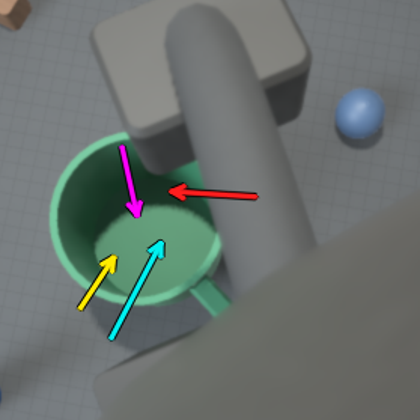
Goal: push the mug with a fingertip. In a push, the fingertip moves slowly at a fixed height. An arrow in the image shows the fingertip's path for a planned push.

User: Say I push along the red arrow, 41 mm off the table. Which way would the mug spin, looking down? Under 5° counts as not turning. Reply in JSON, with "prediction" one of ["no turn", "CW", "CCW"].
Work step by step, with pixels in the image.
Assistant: The push goes from [255, 196] to [171, 191].
In the image, it goes mostly left.
The center of mass is at [156, 238].
The push's line passes above the center of mass.
Pushing left, above the center of mass, turns it counterclockwise.
Answer: {"prediction": "CCW"}
